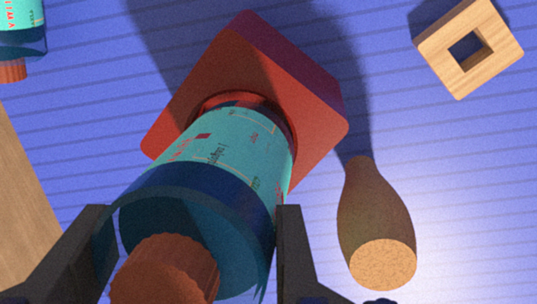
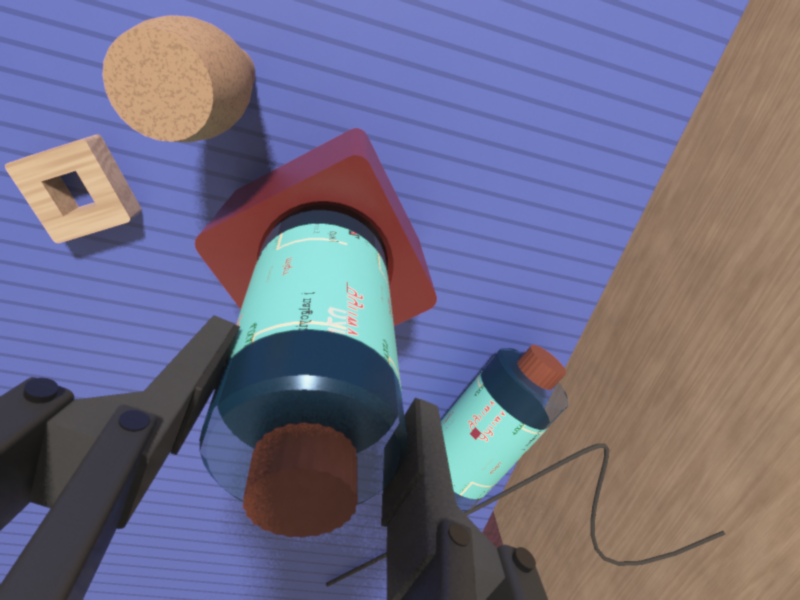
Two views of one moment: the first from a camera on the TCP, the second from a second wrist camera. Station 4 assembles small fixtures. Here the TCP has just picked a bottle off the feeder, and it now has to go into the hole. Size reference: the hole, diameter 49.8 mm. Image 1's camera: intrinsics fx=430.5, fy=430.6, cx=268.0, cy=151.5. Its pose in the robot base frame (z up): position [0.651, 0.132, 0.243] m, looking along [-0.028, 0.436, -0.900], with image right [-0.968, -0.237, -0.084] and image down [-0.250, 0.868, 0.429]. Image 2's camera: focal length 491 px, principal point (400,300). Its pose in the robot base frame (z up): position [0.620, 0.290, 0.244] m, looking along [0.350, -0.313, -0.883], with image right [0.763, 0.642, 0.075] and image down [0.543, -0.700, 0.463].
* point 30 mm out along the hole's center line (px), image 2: (321,302)
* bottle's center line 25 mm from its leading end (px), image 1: (230,171)
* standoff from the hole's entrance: 3.4 mm

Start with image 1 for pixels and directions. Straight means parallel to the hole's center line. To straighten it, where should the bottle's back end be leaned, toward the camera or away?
It should be leaned away from the camera.
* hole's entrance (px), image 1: (240,144)

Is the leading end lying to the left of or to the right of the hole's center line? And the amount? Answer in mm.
1.7 mm right

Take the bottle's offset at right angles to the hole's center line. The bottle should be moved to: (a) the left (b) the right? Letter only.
a
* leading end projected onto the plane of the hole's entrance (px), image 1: (242,147)
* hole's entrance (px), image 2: (326,267)

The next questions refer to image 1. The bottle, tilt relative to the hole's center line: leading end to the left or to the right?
right

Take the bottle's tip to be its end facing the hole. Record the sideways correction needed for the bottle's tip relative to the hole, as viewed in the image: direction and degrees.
Left, 4°
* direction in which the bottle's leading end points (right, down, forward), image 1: [0.13, -0.35, 0.93]
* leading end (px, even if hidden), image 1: (241,150)
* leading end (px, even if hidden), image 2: (323,266)
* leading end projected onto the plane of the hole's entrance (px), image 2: (324,262)
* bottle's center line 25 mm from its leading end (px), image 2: (320,301)

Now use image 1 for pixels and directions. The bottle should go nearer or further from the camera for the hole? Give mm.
Nearer, 0.9 mm.

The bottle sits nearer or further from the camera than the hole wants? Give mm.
Further, 0.9 mm.
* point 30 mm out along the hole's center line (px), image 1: (229,175)
